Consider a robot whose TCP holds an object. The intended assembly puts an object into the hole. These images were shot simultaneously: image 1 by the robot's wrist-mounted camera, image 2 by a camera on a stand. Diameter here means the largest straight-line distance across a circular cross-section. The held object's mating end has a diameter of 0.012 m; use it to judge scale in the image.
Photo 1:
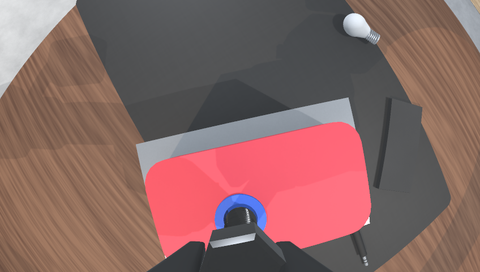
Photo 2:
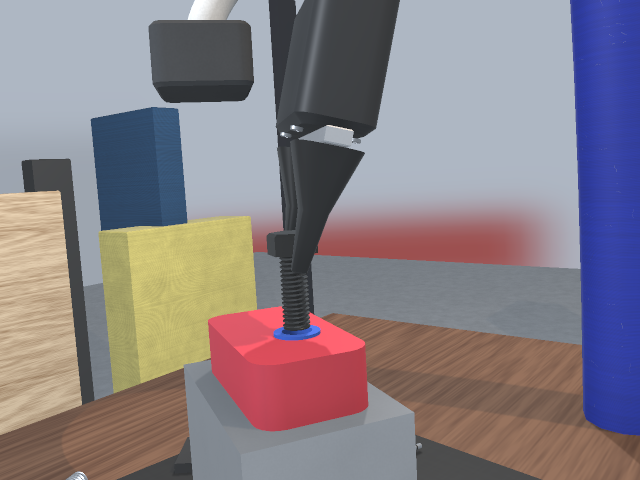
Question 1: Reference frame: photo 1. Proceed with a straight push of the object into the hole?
Yes. It's lined up and straight, so guide it straight in.
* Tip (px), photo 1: (240, 221)
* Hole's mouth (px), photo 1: (240, 219)
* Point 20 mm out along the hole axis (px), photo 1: (240, 239)
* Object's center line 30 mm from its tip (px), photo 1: (241, 255)
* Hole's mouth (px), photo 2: (297, 330)
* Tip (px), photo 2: (296, 327)
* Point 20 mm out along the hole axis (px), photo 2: (294, 284)
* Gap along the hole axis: 1 mm
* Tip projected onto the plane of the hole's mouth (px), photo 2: (297, 330)
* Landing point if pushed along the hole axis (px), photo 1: (240, 220)
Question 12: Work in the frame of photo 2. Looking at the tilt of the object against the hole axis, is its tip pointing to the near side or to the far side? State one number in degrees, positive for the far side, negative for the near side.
0
